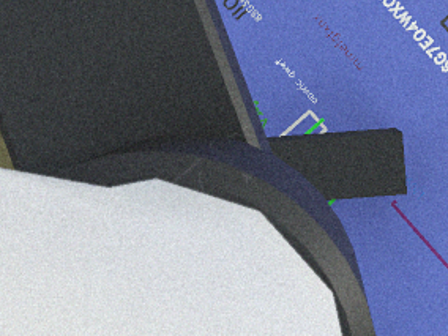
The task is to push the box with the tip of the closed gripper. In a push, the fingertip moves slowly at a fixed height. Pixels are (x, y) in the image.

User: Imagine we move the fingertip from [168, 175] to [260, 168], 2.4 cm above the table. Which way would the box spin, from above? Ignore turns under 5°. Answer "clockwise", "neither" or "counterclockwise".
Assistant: neither
